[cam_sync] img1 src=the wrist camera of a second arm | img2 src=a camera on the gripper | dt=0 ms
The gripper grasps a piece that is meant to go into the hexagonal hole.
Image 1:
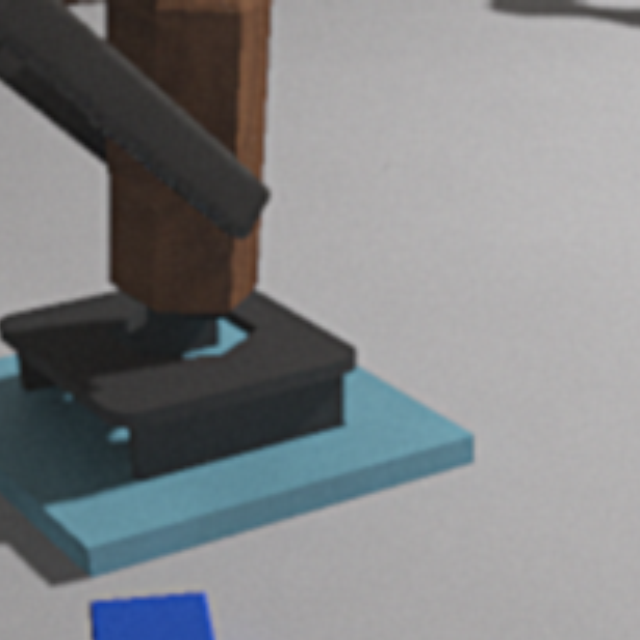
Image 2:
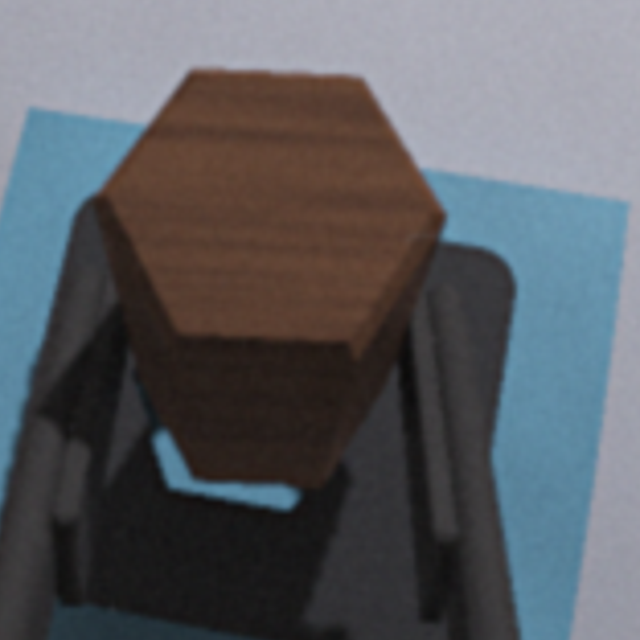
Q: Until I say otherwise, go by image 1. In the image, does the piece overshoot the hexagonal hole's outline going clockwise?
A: No.

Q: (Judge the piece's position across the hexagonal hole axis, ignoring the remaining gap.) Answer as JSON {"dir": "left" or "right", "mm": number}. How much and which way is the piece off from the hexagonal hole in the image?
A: {"dir": "right", "mm": 1}

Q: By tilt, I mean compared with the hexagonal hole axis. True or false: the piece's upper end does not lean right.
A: false

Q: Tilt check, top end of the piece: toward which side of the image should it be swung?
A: Left

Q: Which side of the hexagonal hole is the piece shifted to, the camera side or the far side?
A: The camera side, 2 mm.

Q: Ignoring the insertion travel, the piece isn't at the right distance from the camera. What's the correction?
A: Move it farther from the camera.

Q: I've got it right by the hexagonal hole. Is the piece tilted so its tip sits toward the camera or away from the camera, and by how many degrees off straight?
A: Tip away from the camera, 2°

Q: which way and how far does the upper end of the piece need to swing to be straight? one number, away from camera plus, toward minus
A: +2°
